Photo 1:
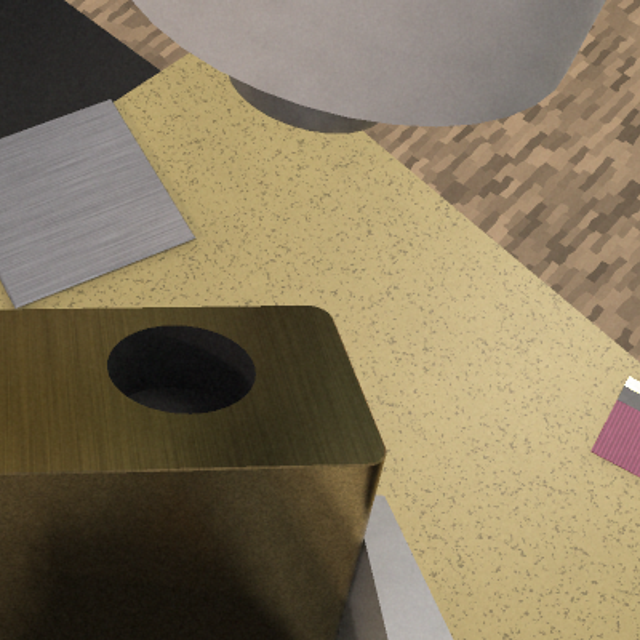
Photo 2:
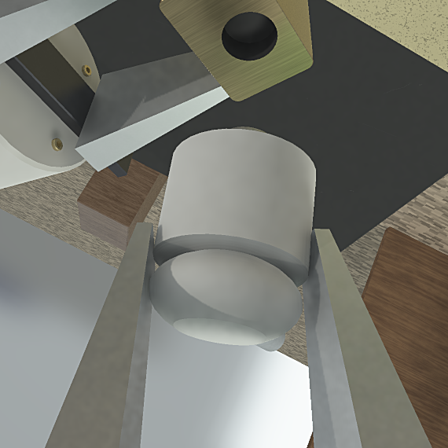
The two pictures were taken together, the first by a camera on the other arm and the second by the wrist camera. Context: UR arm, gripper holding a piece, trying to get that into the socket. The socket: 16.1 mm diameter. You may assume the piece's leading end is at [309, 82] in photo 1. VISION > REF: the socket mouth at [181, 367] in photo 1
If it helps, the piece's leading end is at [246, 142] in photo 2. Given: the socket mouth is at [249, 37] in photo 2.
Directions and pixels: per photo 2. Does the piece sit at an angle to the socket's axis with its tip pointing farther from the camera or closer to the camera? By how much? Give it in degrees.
closer, 11°
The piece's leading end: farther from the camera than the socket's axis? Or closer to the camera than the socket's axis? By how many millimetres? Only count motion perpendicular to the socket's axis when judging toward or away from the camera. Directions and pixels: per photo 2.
farther, 9 mm
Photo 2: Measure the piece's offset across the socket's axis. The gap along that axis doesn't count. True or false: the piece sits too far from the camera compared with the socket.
True
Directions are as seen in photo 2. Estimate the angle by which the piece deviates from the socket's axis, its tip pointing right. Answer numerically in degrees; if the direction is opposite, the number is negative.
6
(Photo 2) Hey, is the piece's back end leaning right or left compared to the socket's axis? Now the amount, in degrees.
left, 6°
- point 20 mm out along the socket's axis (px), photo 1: [197, 198]
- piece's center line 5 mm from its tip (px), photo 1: [327, 28]
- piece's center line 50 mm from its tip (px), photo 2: [220, 327]
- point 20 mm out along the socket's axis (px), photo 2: [248, 82]
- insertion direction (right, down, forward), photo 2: [0.08, -0.80, 0.59]
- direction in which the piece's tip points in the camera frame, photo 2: [0.16, -0.90, 0.41]
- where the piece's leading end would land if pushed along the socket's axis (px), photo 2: [248, 63]
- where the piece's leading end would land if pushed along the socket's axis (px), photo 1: [259, 393]
